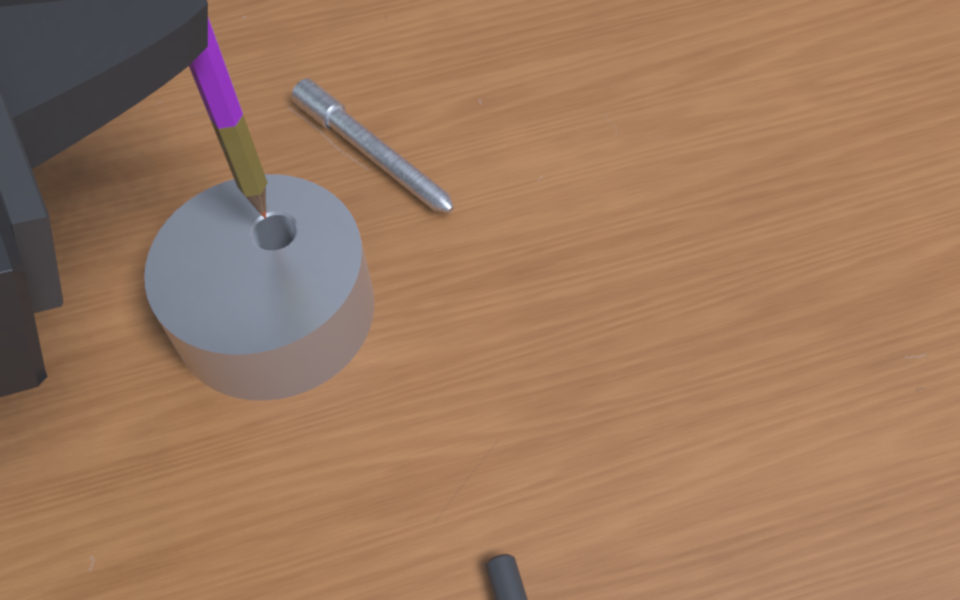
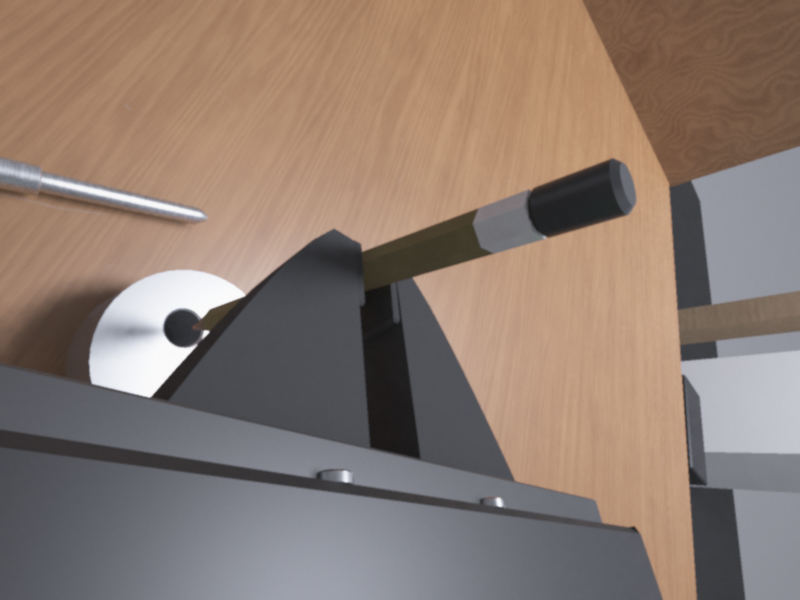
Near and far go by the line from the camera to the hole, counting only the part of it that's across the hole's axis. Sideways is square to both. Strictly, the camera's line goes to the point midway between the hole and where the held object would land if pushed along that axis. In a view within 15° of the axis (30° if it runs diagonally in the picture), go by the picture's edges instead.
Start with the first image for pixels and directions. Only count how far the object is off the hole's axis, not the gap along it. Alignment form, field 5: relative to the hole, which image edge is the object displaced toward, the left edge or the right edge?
Left edge
